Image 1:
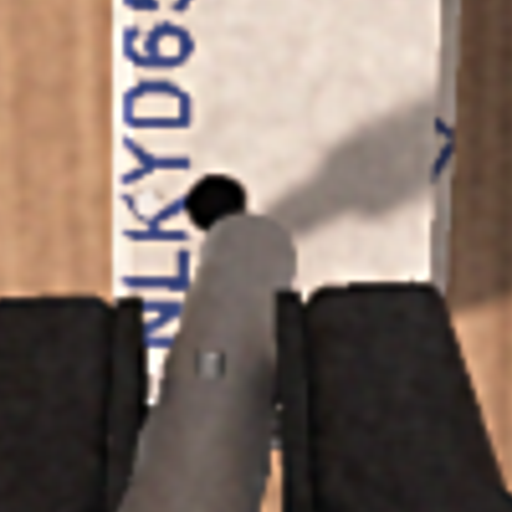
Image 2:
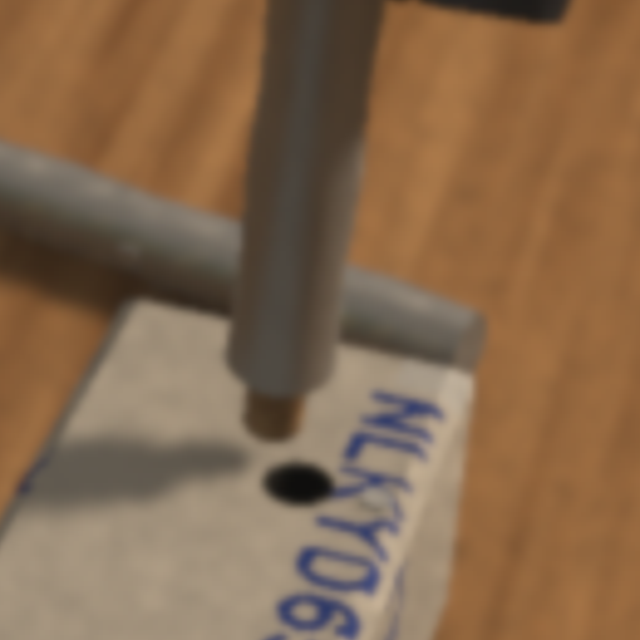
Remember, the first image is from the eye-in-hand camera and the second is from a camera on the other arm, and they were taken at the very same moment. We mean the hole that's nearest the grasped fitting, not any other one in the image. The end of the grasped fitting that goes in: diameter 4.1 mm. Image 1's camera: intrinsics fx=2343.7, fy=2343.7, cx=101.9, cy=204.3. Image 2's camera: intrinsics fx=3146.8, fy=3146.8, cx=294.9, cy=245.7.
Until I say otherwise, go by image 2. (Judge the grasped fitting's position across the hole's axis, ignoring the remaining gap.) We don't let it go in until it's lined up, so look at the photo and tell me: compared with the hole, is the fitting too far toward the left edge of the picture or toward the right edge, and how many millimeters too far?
Toward the left edge, 2.1 mm
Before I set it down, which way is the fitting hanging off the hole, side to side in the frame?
Left
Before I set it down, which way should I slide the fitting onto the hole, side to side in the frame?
Right
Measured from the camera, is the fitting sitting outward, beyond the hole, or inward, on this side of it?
Outward
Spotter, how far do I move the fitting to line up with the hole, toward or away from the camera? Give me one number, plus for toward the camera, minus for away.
+2.8 mm
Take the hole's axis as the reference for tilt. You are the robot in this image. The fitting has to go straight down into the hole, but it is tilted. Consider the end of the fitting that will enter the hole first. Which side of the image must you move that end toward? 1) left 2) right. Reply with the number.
2
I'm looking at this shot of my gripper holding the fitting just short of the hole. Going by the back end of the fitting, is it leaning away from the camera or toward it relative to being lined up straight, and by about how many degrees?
Toward the camera, 5°
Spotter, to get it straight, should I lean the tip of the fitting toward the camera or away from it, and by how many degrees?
Toward the camera, 5°
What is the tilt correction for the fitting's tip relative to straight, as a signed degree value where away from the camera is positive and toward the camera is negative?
-5°
